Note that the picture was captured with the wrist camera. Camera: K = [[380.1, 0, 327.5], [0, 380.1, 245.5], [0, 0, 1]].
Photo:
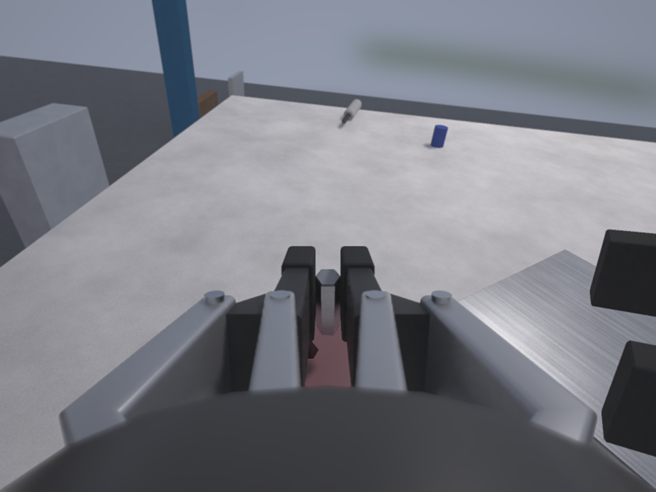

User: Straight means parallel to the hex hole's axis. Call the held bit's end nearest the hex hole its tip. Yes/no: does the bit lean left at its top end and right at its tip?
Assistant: yes
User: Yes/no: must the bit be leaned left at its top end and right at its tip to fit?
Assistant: no
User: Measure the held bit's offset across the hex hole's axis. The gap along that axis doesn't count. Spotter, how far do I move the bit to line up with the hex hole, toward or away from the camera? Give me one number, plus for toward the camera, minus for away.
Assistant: +1.2 mm
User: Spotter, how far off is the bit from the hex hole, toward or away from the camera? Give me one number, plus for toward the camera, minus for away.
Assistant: -1.2 mm
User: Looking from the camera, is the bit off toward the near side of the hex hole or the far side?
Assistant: Far side
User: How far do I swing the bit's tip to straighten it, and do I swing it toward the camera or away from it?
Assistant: 9°, toward the camera
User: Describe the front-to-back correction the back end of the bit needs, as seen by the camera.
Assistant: Leaning away from the camera
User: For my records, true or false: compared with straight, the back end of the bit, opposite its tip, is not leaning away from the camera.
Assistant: True
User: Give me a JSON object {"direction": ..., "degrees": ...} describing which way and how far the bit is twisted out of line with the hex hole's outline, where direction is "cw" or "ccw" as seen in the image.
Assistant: {"direction": "cw", "degrees": 5}
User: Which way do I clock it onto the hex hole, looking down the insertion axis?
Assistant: Counterclockwise
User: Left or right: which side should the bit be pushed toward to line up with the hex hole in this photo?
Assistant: left
